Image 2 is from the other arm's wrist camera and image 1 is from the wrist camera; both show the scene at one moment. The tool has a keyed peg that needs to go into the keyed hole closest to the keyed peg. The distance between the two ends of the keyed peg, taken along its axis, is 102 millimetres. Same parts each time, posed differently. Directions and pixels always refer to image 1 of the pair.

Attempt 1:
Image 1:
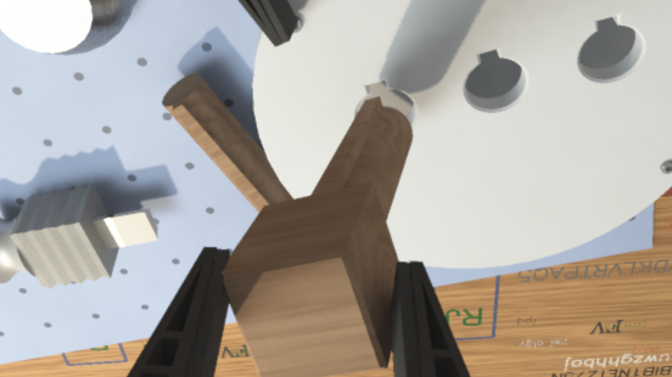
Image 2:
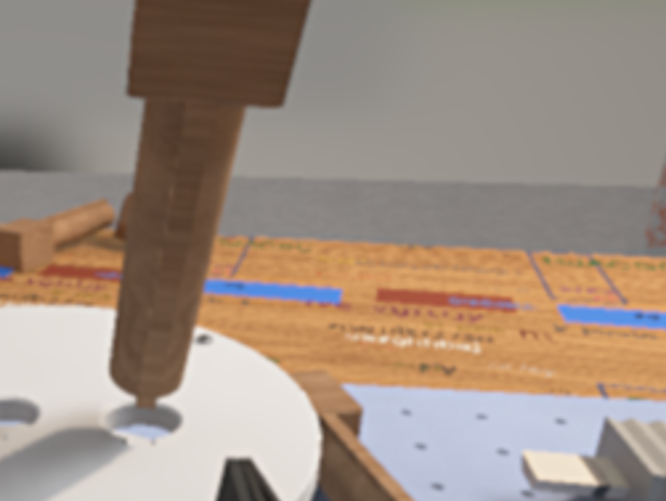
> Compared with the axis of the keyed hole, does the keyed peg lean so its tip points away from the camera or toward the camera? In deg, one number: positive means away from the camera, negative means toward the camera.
18

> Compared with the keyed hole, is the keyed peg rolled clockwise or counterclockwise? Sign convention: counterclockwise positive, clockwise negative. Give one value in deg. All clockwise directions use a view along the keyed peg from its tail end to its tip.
2

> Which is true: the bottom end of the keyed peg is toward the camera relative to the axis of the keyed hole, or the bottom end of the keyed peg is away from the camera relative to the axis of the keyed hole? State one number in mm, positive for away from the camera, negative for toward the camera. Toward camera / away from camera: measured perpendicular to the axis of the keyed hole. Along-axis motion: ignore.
-3.1

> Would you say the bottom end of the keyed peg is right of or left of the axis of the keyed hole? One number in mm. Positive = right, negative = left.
-1.6

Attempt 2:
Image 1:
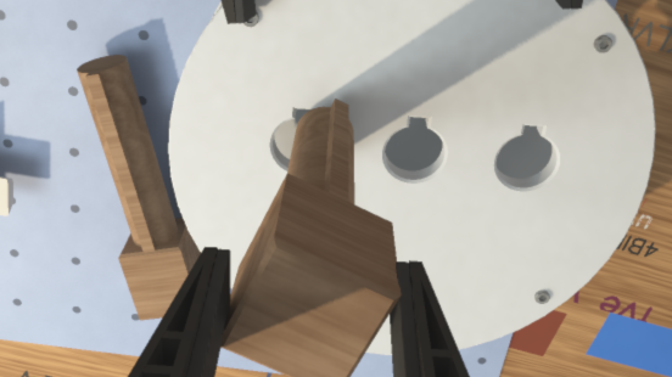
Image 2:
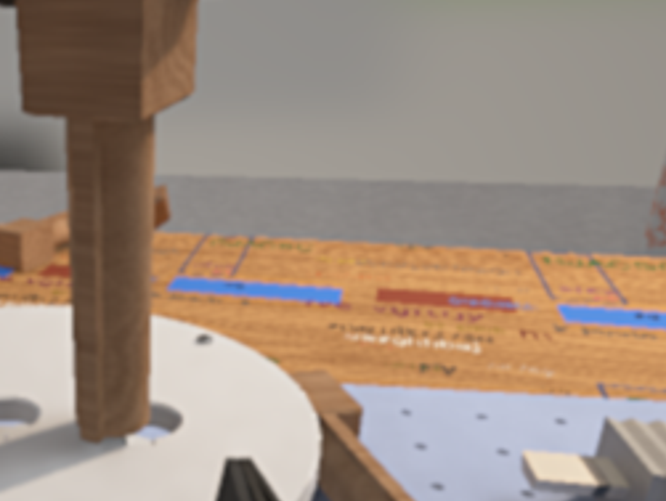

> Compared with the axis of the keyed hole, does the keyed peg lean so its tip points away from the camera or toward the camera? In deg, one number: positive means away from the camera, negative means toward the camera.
5

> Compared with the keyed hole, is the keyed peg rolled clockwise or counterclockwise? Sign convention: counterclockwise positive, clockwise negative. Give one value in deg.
-23

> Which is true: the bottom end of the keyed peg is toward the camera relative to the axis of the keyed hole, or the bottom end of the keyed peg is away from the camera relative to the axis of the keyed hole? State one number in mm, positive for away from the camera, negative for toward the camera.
-6.3

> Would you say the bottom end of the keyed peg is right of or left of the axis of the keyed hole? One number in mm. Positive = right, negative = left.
6.3

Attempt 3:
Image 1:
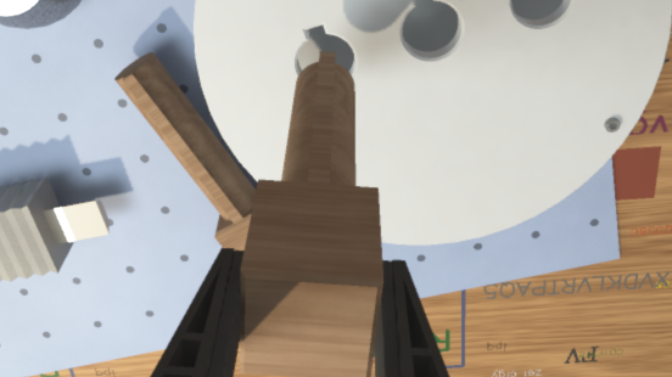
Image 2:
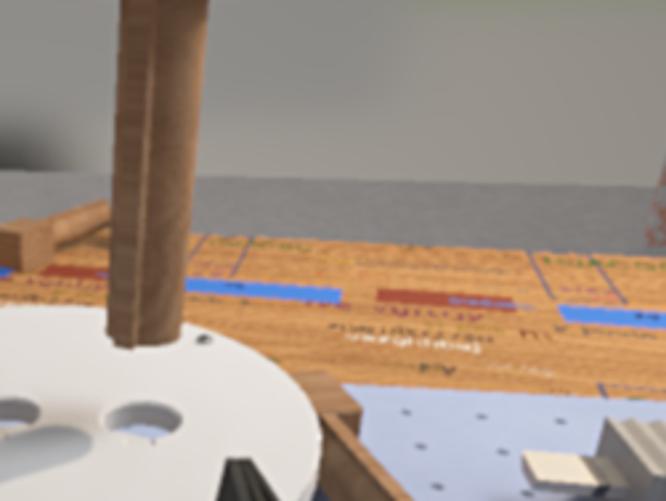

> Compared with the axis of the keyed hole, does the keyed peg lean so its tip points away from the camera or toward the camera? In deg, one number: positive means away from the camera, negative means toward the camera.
-3

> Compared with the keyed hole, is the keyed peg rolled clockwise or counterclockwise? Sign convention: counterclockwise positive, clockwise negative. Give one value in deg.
-22

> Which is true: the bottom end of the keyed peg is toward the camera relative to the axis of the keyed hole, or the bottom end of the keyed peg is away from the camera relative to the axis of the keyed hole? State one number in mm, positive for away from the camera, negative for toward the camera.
-0.2

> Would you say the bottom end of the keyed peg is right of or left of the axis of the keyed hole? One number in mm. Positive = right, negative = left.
-0.4

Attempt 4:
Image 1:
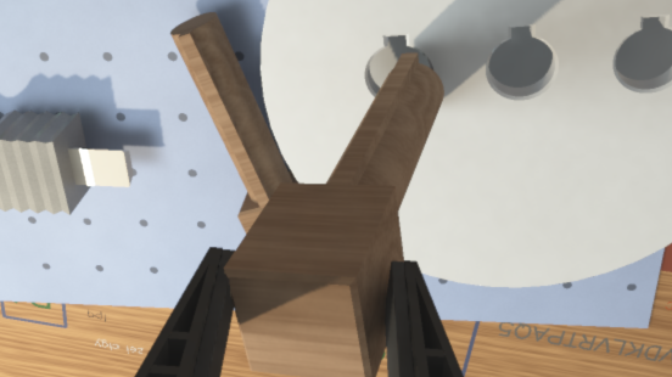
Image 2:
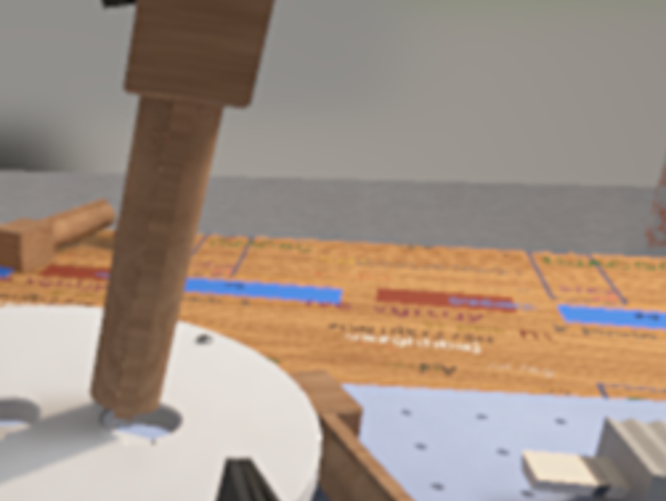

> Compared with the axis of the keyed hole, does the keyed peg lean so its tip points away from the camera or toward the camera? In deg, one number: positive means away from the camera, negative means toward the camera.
-1

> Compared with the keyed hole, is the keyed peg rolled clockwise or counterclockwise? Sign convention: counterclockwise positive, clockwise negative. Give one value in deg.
2

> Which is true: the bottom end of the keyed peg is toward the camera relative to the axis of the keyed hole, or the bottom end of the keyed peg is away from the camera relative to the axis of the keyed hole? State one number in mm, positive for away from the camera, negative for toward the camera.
2.2

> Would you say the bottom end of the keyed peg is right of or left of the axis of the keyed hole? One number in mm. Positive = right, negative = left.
4.5

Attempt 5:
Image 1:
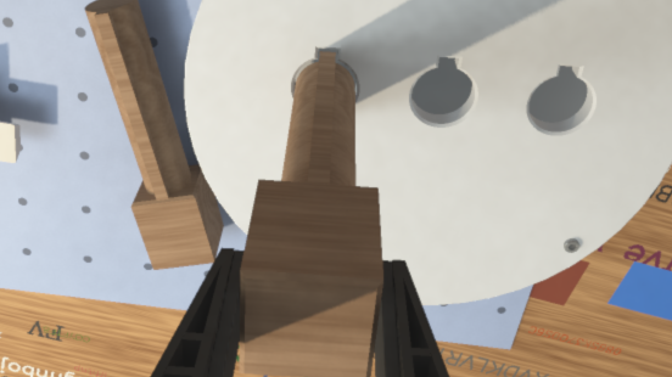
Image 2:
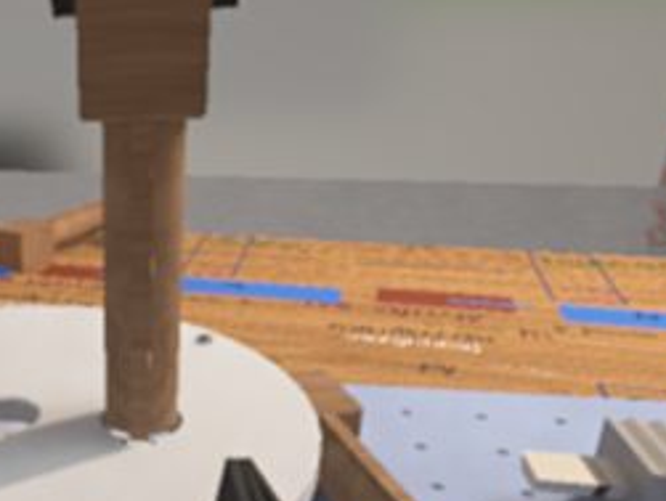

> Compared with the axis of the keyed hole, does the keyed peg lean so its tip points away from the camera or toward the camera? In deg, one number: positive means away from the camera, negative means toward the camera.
0

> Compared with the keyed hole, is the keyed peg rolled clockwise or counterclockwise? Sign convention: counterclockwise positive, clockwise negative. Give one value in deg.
0

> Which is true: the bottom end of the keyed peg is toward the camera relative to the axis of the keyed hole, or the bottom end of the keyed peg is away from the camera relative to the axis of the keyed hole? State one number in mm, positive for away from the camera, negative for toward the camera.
0.0

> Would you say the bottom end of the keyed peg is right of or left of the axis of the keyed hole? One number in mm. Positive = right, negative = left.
0.0
